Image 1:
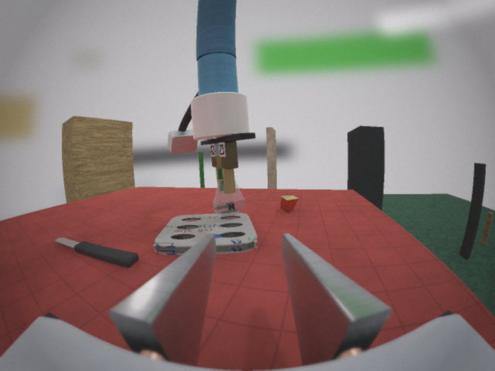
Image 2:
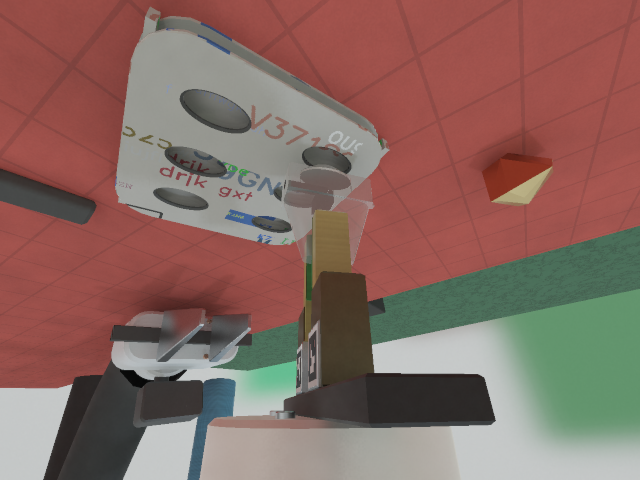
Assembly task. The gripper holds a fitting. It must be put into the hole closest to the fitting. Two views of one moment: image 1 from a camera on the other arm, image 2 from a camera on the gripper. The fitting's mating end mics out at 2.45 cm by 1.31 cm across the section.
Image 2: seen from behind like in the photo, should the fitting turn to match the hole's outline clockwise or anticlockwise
clockwise
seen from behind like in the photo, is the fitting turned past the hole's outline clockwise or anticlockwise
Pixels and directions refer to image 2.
anticlockwise
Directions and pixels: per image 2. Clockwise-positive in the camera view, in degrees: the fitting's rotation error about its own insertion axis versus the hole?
-16°
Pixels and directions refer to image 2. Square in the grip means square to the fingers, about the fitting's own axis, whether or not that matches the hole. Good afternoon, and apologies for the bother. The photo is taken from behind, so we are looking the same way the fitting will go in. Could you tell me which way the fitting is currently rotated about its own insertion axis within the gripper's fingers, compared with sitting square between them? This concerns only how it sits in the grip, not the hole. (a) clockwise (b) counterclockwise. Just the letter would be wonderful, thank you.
a
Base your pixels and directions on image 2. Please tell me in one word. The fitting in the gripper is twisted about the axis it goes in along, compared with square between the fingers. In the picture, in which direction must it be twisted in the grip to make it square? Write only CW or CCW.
CCW
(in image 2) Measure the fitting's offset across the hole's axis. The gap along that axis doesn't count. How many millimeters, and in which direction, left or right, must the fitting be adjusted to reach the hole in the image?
1 mm, right
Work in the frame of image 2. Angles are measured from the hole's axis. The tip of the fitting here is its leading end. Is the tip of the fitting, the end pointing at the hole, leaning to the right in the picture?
Yes
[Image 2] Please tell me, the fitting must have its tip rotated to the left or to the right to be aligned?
To the left.
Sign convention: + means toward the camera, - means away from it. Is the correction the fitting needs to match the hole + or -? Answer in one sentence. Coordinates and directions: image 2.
The correction is +.
